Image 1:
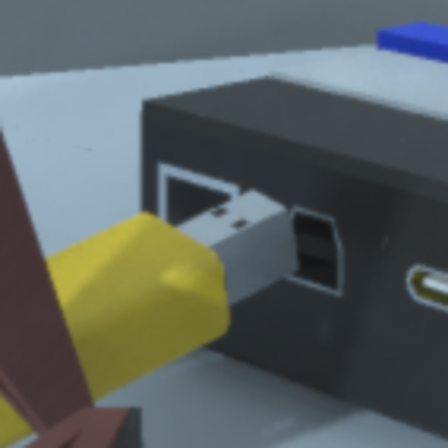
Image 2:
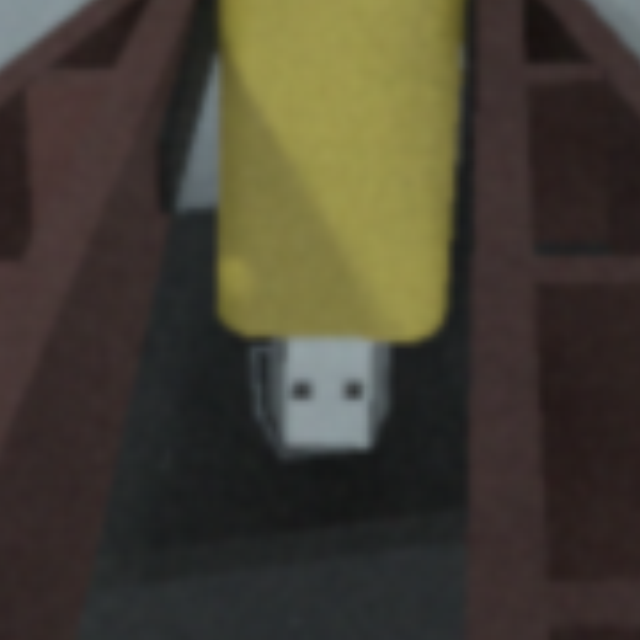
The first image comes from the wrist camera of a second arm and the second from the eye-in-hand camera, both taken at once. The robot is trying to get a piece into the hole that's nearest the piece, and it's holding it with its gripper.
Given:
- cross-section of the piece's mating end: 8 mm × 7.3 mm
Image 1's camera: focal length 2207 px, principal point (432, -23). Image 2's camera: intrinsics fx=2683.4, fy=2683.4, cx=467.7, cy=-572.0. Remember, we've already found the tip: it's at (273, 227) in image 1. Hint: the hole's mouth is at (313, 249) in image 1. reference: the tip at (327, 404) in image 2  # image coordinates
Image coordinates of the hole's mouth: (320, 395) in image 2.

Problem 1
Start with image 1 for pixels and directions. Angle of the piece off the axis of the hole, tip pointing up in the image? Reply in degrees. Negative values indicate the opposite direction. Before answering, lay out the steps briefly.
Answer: Tip at (273, 227)
20 mm back along its center line: (124, 301)
If it were straight, that would be at (127, 264)
The difference has a component of 34.7 px down in the image
At about 9.79 px/mm, that's 34.7 / 9.79 = 3.5 mm
Its tail end leans asin(3.5 / 20) = 10° that way, so its tip points up in the image
Final answer: 10
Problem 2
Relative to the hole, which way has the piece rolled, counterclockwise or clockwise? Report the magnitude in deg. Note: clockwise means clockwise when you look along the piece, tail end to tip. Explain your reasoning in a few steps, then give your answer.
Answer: Across its tip, its midline runs from (271, 198) to (275, 255)
Matched to the hole, that would run from (268, 196) to (279, 257)
So it's rolled about 9° clockwise
Final answer: 9° clockwise
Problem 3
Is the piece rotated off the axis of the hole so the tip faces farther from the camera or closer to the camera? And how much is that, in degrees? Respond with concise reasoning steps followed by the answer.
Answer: If it were straight, the piece would be seen about 50° from end-on
It's seen about 59° from end-on
Its tail end leans 59 - 50 = 9° farther from the camera, so its tip points closer to the camera
Final answer: 9° closer
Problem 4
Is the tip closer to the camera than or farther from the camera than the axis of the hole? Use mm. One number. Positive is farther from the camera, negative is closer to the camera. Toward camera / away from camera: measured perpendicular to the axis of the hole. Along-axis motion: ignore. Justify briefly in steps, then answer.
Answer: Image 1: tip at (273, 227), hole at (313, 249)
Image 2: tip at (327, 404), hole at (320, 395)
Let g be the gap along the axis, d the offset away from image 1's camera, and s the offset downward in image 1
s ≈ -3.4 mm
In image 1 it looks 3.5 mm out along the axis: 0.76 g + 0.65 d + 0.01 s = 3.5
In image 2 it looks 0.5 mm across the axis (right is positive): 0.9 d - 0.44 s = 0.5
Solving: g = 5.6 mm, d = -1.1 mm
Final answer: -1.1
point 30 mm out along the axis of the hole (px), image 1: (95, 308)
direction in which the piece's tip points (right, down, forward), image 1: [0.73, -0.31, 0.61]
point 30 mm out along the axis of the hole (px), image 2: (312, 168)
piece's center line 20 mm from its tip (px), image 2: (335, 195)
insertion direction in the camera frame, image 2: [-0.02, 0.73, 0.68]
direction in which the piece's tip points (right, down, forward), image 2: [-0.05, 0.86, 0.50]
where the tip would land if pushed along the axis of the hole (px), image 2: (329, 443)
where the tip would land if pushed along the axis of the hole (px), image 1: (312, 217)
